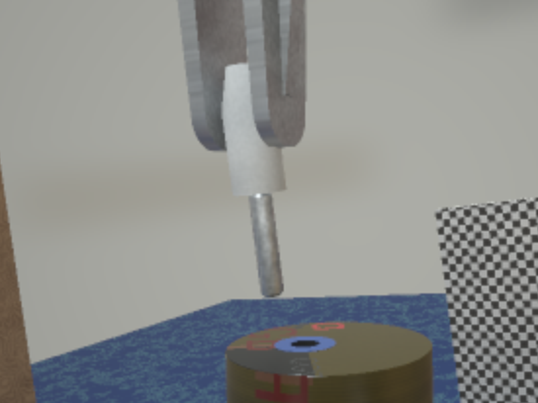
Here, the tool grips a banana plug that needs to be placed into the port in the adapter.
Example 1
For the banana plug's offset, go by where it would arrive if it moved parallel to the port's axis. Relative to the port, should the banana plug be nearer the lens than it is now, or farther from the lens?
Nearer
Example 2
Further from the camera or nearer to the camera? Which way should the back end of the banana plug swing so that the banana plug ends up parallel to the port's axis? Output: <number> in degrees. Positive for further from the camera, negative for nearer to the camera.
6.0
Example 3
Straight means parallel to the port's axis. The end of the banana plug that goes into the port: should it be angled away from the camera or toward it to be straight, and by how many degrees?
Toward the camera, 6.0°
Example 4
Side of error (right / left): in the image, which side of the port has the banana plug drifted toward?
Left
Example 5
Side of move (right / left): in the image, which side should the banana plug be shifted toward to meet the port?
Right
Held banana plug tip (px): (272, 295)
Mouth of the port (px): (305, 343)
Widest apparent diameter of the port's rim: 29 px
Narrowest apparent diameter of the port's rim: 7 px
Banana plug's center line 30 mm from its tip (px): (250, 120)
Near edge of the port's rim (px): (305, 347)
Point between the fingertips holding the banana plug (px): (251, 148)
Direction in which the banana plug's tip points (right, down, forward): [0.10, 0.99, 0.13]
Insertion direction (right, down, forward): [0.02, 1.00, 0.01]
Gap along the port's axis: 6.6 mm
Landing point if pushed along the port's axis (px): (273, 332)
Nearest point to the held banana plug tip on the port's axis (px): (304, 302)
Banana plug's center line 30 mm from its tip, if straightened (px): (268, 121)
